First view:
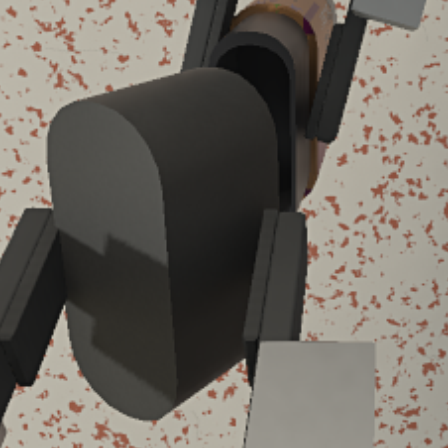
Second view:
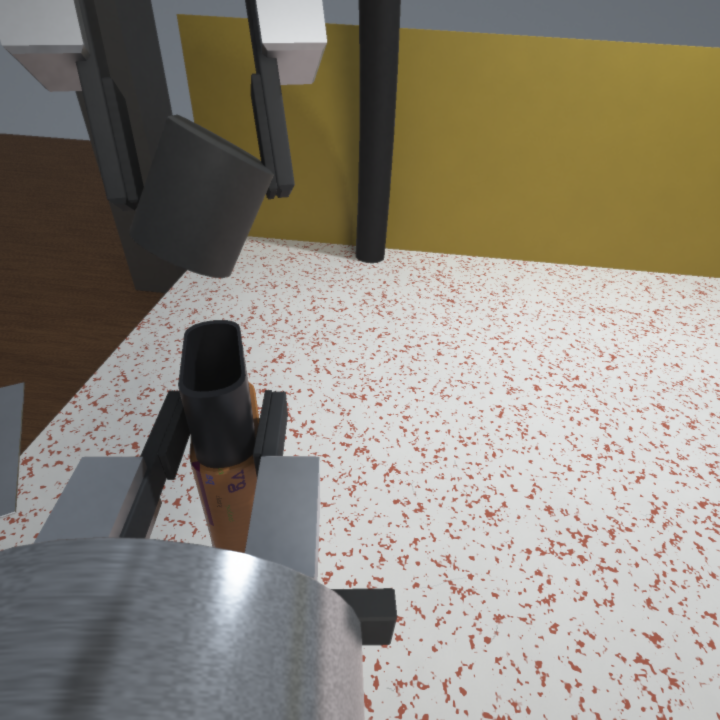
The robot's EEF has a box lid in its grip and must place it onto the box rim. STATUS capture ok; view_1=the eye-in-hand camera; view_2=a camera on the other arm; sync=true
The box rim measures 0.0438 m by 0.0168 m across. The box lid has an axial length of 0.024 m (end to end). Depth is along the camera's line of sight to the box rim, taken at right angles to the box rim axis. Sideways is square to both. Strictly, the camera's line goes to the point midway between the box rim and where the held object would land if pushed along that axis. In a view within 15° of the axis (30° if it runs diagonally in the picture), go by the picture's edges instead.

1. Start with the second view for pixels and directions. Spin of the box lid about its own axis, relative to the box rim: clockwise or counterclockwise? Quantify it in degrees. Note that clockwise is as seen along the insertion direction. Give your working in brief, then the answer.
Across its leading end, its midline runs from (138, 217) to (228, 256)
Matched to the box rim, that would run from (138, 217) to (228, 256)
So it's rolled about 0°
=> 0°
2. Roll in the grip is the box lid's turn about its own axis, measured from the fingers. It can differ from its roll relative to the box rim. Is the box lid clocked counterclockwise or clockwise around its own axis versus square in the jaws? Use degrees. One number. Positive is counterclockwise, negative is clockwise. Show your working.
Across its leading end, its midline runs from (138, 217) to (228, 256)
Square in the fingers, that would run from (138, 217) to (228, 256)
So it's rolled about 0°
=> 0
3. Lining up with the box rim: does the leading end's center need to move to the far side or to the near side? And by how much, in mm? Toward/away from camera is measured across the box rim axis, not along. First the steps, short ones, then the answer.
The second view: leading end at (185, 237), box rim at (212, 353)
The first view: leading end at (227, 213), box rim at (253, 141)
Let g be the gap along the axis, d the offset away from the second view's camera, and s the offset to the right in the second view
s ≈ -0.9 mm
In the second view it looks 29.3 mm out along the axis: 0.88 g + 0.48 d = 29.3
In the first view it looks 2.3 mm across the axis (right is positive): 0.58 d - 0.82 s = 2.3
Solving: g = 31.8 mm, d = 2.7 mm
=> Near side, 2.7 mm
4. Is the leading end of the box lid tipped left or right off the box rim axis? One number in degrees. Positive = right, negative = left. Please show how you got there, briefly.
Leading end at (185, 237)
20 mm back along its center line: (215, 160)
If it were straight, that would be at (167, 148)
The difference has a component of 45.4 px right
At about 4.56 px/mm, that's 45.4 / 4.56 = 10.0 mm
Its rear end leans asin(10.0 / 20) = 30° that way, so its leading end points left
=> -30
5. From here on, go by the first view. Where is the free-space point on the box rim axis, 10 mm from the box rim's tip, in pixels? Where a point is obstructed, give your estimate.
(244, 156)
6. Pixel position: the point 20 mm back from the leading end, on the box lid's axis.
(134, 258)
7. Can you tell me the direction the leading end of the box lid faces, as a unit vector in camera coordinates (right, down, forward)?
[0.48, -0.29, 0.83]
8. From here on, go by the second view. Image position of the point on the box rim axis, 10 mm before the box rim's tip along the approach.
(206, 321)
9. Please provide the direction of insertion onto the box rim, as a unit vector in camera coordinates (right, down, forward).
[0.00, 0.85, 0.53]
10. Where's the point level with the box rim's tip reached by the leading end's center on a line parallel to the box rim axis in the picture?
(208, 349)
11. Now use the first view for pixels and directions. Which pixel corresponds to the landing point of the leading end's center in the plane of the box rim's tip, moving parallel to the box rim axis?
(259, 153)
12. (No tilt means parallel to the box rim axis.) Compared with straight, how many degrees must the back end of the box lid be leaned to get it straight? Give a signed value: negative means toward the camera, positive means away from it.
-17°
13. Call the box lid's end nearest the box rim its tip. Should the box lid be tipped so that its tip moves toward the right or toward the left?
Its tip should move toward the left.
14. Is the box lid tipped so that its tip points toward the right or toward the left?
Its tip points toward the right.
